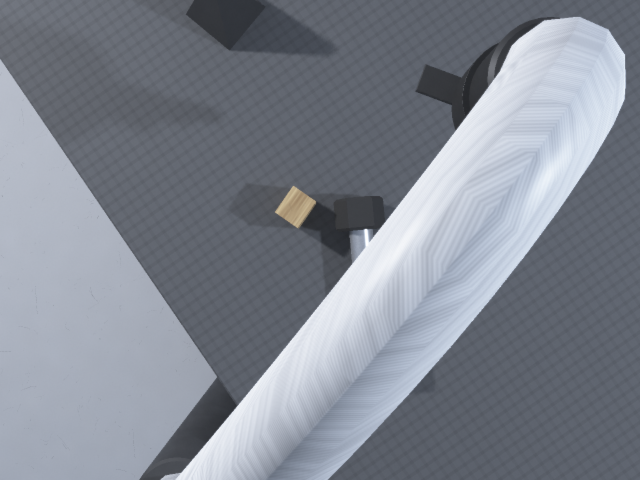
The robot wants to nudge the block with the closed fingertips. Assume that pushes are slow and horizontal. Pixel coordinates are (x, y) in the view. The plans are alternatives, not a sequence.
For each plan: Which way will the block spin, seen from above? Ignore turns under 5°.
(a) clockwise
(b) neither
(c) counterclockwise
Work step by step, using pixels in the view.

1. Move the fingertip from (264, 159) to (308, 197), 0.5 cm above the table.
Center of mass: (296, 207)
Looking along the push, its line passes 1.7 cm left of the center of mass.
Pushing on the left turns it clockwise.
Answer: a

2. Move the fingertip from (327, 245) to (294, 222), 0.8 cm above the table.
Center of mass: (296, 207)
Looking along the push, its line passes 1.4 cm left of the center of mass.
Pushing on the left turns it clockwise.
Answer: a
